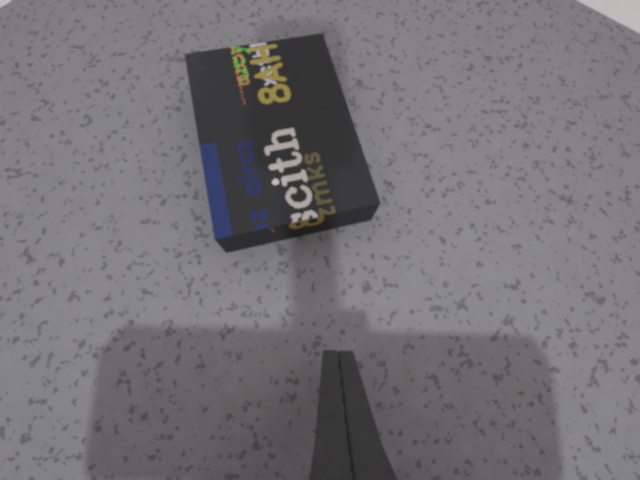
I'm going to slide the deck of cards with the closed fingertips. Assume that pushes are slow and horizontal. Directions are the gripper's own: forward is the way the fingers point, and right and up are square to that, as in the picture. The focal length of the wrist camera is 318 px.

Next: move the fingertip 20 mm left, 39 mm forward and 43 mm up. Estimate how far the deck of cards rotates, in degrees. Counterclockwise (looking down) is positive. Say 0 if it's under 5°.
0

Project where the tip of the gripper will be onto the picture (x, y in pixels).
[284, 202]

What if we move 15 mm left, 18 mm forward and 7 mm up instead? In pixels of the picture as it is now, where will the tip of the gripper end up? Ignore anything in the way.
[292, 314]

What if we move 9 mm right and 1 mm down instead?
[362, 371]

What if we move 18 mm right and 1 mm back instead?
[390, 373]

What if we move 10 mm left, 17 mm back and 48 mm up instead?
[306, 260]
